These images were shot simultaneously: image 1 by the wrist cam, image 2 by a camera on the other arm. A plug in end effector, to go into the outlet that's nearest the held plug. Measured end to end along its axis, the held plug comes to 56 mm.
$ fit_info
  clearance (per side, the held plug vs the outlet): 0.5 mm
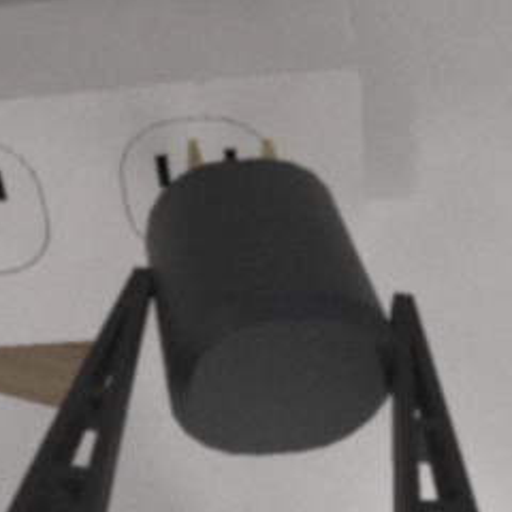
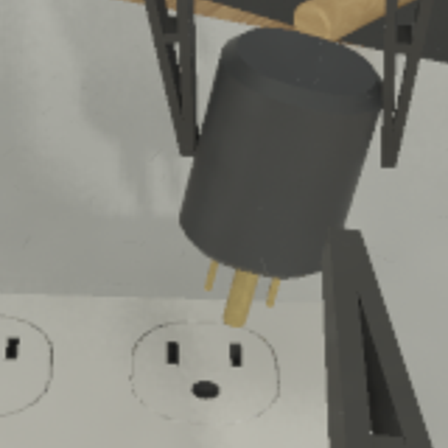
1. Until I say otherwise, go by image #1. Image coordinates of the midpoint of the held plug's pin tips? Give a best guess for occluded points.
(226, 180)
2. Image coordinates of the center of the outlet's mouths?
(200, 191)
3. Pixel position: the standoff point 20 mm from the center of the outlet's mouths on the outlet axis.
(196, 255)
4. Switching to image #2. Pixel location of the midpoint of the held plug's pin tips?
(236, 305)
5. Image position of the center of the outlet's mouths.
(204, 370)
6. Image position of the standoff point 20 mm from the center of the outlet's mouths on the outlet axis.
(210, 289)
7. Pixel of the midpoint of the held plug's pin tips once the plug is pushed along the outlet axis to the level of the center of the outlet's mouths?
(233, 344)
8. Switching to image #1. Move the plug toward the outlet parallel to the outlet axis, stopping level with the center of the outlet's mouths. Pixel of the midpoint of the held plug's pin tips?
(227, 151)
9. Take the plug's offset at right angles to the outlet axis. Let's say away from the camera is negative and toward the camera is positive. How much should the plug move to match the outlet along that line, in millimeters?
-9 mm
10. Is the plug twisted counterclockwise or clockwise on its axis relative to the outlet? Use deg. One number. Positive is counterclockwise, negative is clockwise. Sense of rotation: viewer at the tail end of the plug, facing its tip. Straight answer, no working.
-9.3
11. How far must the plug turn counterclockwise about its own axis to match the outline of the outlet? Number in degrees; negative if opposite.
9.3
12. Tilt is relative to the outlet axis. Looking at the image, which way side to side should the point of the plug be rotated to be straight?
Right
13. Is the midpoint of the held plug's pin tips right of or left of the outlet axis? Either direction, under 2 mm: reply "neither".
right
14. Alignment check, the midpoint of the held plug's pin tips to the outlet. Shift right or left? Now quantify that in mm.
5 mm left
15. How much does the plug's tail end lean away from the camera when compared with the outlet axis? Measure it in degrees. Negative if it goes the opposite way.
-3.9
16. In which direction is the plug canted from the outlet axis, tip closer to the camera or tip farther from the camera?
farther
